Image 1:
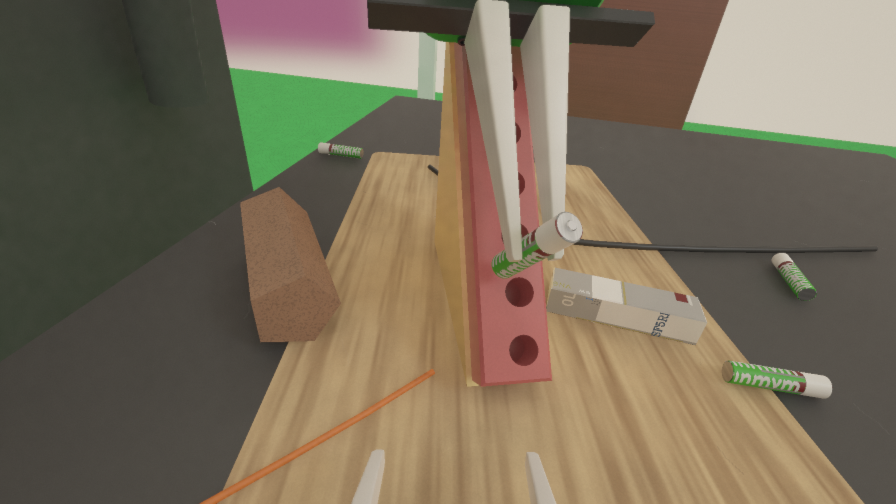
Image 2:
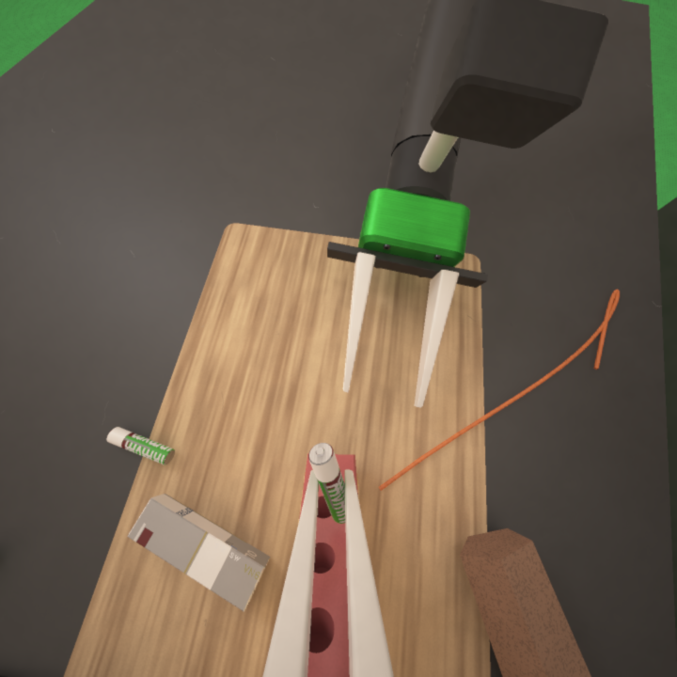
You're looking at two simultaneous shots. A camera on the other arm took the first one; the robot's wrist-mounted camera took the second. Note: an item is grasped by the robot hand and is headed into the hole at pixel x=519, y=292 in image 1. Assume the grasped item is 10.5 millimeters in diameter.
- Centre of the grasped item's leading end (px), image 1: (502, 266)
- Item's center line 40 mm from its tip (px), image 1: (562, 231)
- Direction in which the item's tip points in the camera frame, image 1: [-0.39, 0.31, 0.87]
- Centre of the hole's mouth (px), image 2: (323, 506)
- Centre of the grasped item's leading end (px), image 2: (342, 512)
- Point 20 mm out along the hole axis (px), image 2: (323, 478)
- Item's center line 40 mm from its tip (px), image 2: (322, 459)
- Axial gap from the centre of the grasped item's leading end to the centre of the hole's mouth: 9.7 mm
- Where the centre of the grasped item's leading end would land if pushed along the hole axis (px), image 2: (341, 526)
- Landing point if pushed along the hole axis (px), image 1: (496, 269)
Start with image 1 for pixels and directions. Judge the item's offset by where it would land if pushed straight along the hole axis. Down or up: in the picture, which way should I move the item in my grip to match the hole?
down
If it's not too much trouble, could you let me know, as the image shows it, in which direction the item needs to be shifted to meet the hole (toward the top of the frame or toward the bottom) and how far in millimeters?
Toward the bottom of the frame, 12.3 mm
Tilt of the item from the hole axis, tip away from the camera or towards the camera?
Towards
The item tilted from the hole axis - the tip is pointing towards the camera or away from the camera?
Towards
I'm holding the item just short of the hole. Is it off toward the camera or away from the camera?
It's off toward the camera.
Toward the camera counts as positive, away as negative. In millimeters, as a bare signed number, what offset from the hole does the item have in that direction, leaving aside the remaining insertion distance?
6.4
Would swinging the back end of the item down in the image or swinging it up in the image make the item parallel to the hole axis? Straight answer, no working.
Down
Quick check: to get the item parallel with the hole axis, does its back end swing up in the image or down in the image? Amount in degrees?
Down, 5°
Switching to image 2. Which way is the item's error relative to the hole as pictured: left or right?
Right
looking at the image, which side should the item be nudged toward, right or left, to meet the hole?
left
